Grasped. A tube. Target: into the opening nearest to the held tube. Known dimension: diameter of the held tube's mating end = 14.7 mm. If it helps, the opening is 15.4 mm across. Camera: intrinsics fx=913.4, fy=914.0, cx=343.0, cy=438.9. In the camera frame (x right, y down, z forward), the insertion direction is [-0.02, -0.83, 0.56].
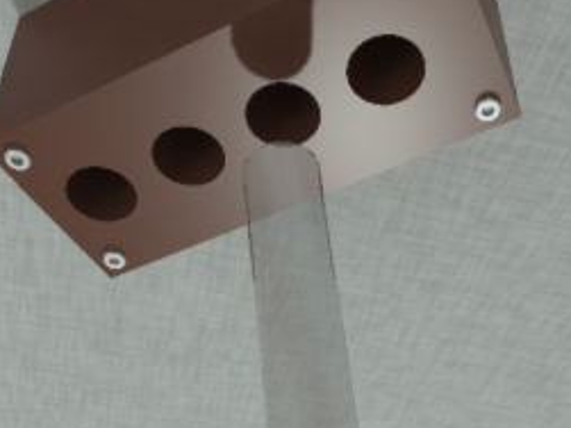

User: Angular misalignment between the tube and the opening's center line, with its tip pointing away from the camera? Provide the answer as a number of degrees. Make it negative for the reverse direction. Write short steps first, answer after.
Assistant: If it were straight, the tube would be seen about 39° from end-on
It's seen about 47° from end-on
Its tail end leans 47 - 39 = 8° away from the camera, so its tip points toward the camera
So: -8
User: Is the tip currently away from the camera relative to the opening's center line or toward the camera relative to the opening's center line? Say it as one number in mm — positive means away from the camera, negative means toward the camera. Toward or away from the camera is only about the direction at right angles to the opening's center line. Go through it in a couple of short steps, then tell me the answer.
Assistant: Tip at [280, 167], opening at [283, 115]
Gap along the axis ≈ 18.0 mm
Pushed straight in, it lands at [281, 108]
Its miss has a component of 7.7 px toward the camera
Scale that way ≈ 4.27 px/mm
Offset = 7.7 / 4.27 = 1.8 mm
So: -1.8
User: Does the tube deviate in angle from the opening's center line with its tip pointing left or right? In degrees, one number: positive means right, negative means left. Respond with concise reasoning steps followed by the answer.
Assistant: Tip at [280, 167]
50 mm back along its center line: [309, 399]
If it were straight, that would be at [275, 377]
The difference has a component of 34.8 px right
At about 6.21 px/mm, that's 34.8 / 6.21 = 5.6 mm
Its tail end leans asin(5.6 / 50) = 6° that way, so its tip points left
So: -6
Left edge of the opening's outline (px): [244, 113]
